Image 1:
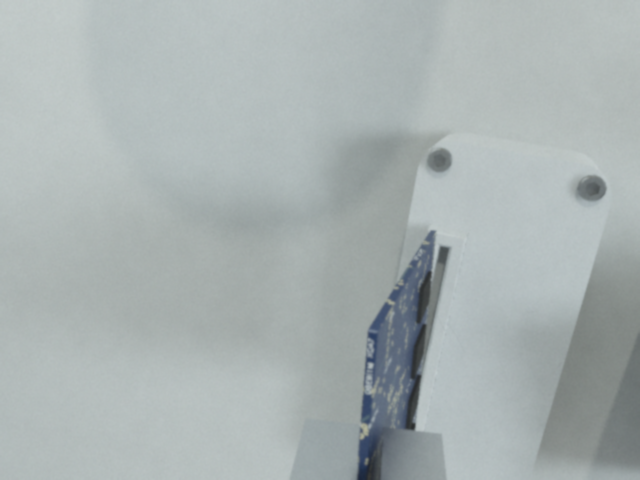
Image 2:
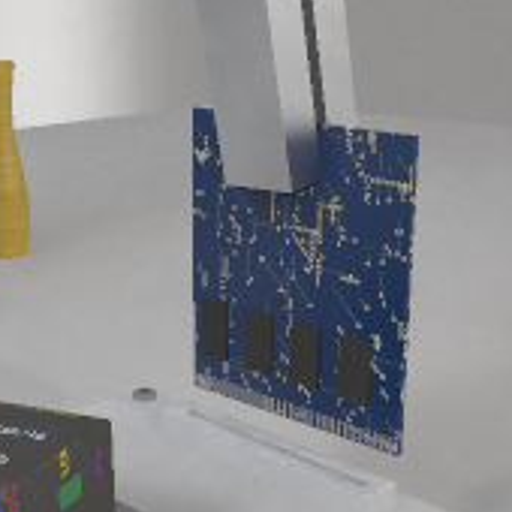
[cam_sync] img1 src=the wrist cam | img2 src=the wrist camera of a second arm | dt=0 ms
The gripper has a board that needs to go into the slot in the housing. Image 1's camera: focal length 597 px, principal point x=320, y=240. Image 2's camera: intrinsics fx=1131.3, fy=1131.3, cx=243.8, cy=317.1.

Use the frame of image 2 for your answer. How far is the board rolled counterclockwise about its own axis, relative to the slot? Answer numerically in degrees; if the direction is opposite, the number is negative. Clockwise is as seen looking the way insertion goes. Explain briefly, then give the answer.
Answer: Across its leading end, its midline runs from x=199, y=386 to x=395, y=454
Matched to the slot, that would run from x=207, y=383 to x=387, y=458
So it's rolled about 5° counterclockwise
So: +5

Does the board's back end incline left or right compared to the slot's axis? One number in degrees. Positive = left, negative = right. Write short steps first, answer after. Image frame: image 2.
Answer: Leading end at x=290, y=417
50 mm back along its center line: x=294, y=209
If it were straight, that would be at x=291, y=209
The difference has a component of 3.5 px right
At about 4.5 px/mm, that's 3.5 / 4.5 = 0.8 mm
Its back end leans asin(0.8 / 50) = 1° that way, so its leading end points left
So: -1

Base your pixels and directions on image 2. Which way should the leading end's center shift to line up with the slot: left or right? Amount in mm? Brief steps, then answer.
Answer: Leading end at x=290, y=417, slot at x=269, y=442
Gap along the axis ≈ 8.5 mm
Pushed straight in, it lands at x=290, y=451
Its miss has a component of 20.6 px right
Scale that way ≈ 4.17 px/mm
Offset = 20.6 / 4.17 = 4.9 mm
So: 4.9 mm left

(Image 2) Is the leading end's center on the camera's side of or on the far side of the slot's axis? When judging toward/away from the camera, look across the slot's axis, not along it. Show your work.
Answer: Image 2: leading end at x=290, y=417, slot at x=269, y=442
Image 1: leading end at x=422, y=340, slot at x=422, y=350
Let g be the gap along the axis, d the offset away from image 2's camera, and s the offset to the right in image 2
s ≈ 4.9 mm
In image 2 it looks 5.8 mm out along the axis: 0.92 g + 0.39 d = 5.8
In image 1 it looks -0.9 mm across the axis (right is positive): -0.6 d - 0.8 s = -0.9
Solving: g = 8.4 mm, d = -5.0 mm
So: camera's side

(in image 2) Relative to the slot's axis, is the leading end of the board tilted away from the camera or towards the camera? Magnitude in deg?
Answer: 1° away
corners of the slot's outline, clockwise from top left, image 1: x=438, y=246, x=449, y=248, x=407, y=444, x=398, y=441
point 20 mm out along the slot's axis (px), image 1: x=410, y=383
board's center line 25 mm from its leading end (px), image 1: x=406, y=382
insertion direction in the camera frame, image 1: [0.31, -0.25, 0.92]
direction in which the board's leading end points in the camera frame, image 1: [0.31, -0.23, 0.92]
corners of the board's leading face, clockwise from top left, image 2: x=197, y=386, x=201, y=385, x=397, y=453, x=393, y=455
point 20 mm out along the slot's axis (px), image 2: x=269, y=364
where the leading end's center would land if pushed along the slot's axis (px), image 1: x=426, y=328
